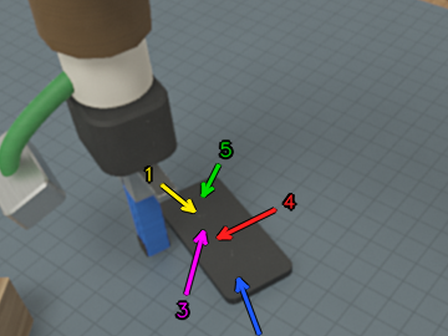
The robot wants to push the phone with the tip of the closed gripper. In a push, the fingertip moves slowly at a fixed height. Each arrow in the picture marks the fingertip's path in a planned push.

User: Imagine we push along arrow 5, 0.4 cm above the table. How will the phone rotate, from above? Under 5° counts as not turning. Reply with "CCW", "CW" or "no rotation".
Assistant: CCW
